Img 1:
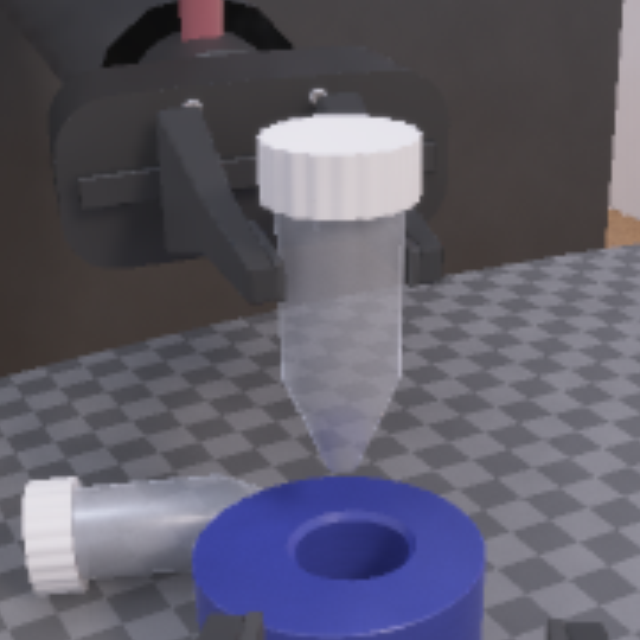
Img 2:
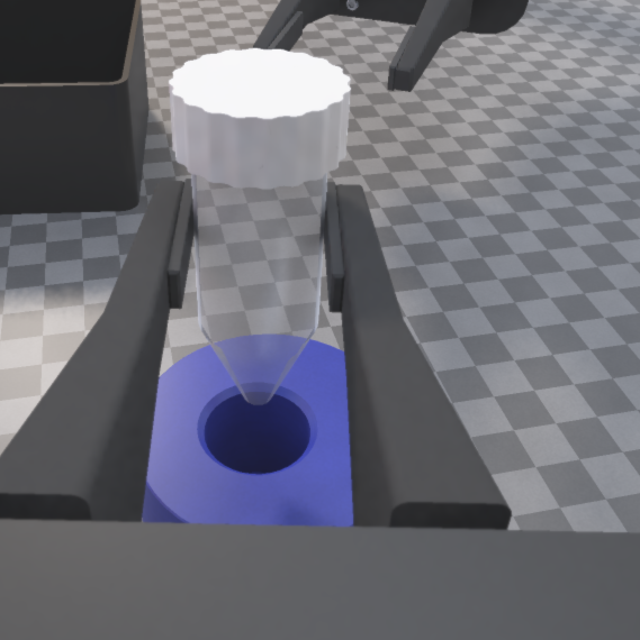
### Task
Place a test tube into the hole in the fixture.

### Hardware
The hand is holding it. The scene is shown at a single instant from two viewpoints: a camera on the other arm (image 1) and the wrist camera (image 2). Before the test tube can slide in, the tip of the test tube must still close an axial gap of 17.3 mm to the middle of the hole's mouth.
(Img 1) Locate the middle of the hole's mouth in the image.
(351, 544)
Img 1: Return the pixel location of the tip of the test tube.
(342, 466)
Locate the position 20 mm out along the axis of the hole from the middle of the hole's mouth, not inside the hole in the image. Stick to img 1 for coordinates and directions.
(349, 468)
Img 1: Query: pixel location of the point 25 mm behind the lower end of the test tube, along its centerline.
(341, 367)
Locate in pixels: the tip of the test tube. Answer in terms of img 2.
(257, 394)
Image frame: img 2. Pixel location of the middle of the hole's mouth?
(257, 426)
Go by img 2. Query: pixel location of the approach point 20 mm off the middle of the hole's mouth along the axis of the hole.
(258, 367)
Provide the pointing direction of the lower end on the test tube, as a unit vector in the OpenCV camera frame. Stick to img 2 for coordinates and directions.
[-0.02, 0.85, 0.53]
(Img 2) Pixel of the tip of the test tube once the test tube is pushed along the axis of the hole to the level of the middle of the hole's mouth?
(257, 445)
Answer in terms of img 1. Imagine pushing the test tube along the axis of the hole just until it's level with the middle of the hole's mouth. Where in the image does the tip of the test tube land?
(344, 530)
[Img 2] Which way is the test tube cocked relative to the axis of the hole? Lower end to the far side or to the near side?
near side
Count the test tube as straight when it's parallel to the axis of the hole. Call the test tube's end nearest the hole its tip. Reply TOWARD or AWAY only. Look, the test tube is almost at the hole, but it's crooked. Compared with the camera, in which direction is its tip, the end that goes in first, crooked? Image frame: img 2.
TOWARD
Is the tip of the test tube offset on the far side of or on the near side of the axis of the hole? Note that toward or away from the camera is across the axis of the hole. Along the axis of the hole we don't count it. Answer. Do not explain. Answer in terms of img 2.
near side
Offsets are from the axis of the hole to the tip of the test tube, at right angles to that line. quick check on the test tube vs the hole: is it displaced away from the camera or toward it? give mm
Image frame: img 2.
toward the camera, 6.0 mm
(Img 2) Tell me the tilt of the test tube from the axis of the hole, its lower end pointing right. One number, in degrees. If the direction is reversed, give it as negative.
0
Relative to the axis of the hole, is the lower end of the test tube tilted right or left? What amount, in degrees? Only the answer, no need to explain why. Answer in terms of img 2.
0 degrees
